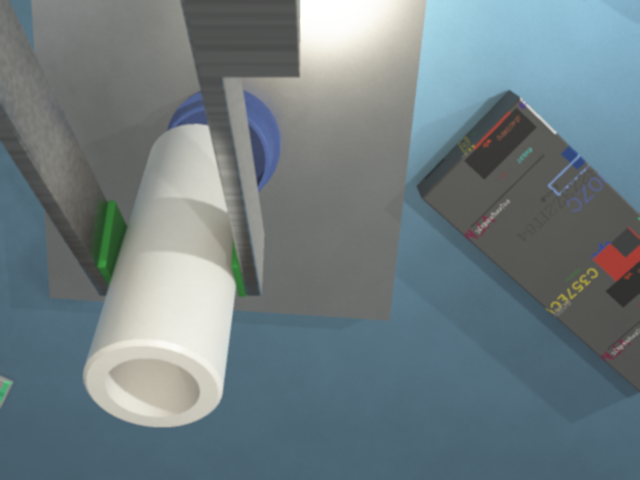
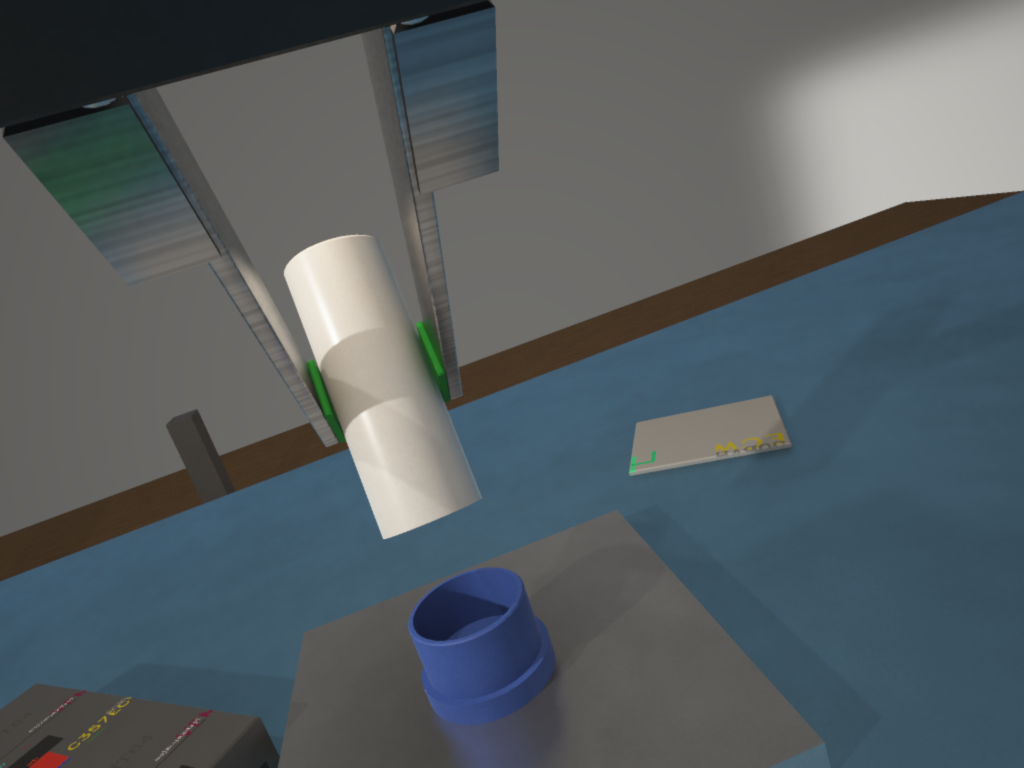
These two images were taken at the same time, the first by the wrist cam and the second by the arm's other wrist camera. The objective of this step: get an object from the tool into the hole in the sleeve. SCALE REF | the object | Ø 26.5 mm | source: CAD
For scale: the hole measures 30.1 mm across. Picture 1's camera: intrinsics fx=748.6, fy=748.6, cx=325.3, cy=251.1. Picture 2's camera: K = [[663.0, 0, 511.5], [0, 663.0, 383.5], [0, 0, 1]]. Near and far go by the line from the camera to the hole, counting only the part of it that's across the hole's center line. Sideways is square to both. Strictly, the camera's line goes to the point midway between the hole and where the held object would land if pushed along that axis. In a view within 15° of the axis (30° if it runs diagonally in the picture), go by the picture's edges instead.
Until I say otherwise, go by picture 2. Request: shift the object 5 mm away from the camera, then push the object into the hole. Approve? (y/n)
No. Tilt the object's rear end 21 degrees toward the camera, pivoting on its leading end. Then make that move, and push it straight in.
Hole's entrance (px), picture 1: (215, 159)
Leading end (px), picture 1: (200, 167)
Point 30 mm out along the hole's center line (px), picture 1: (200, 187)
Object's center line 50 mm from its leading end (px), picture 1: (171, 303)
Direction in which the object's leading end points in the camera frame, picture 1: [0.00, -0.67, 0.75]
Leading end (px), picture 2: (433, 518)
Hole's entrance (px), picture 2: (465, 602)
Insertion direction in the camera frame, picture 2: [0.30, 0.92, 0.25]
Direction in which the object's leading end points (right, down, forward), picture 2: [0.37, 0.92, -0.10]
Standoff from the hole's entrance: 29 mm
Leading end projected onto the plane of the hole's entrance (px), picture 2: (469, 612)
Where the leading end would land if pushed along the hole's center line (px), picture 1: (214, 143)
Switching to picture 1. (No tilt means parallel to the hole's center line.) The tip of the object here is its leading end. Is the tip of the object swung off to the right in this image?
No.
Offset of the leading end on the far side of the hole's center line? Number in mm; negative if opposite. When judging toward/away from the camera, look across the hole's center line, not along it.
-4
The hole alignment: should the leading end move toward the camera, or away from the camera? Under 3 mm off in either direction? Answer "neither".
Away
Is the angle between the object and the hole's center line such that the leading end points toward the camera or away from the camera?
Toward
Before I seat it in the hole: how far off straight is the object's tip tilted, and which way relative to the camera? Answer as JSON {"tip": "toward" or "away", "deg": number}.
{"tip": "toward", "deg": 18}
